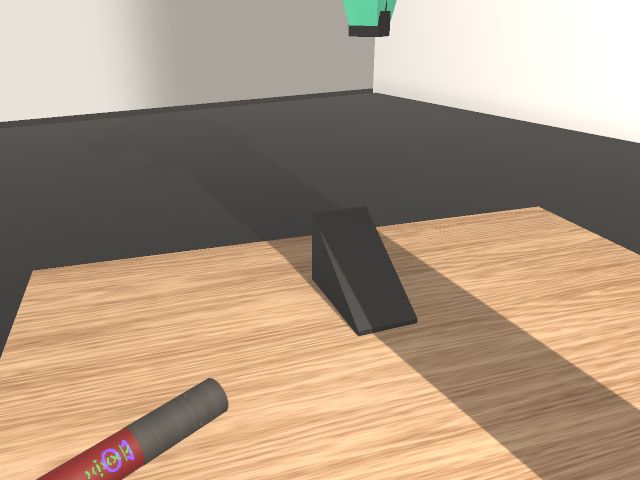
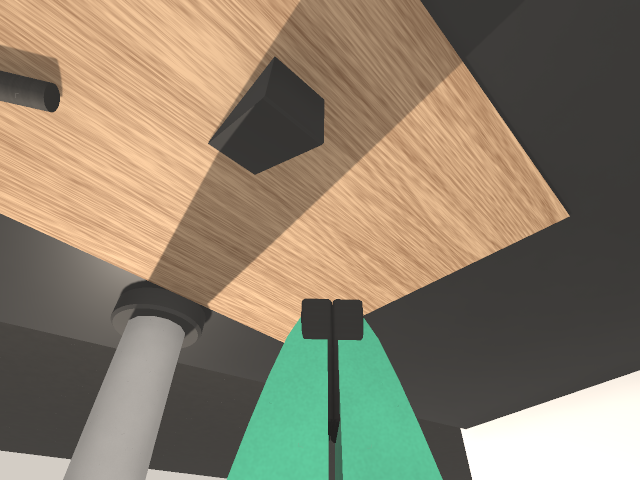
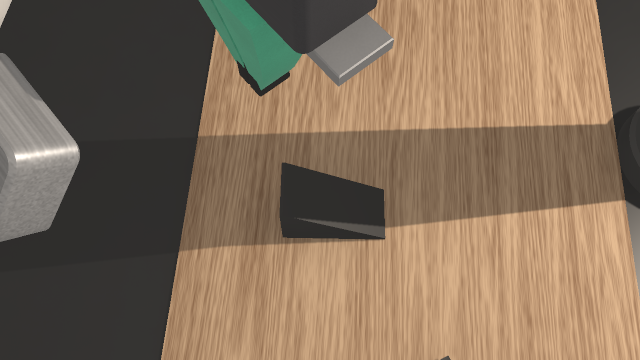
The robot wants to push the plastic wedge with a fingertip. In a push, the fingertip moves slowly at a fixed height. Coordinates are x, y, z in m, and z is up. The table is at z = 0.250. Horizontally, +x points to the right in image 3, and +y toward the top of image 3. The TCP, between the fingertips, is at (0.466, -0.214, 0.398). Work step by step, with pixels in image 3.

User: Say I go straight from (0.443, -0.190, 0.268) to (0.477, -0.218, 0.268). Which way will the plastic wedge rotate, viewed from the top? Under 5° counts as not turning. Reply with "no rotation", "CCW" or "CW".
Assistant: Center of mass: (319, 205)
Path: (247, 147) to (293, 184)
The line of the push goes through the center of mass.
That leaves almost no lever to turn it.
Answer: no rotation
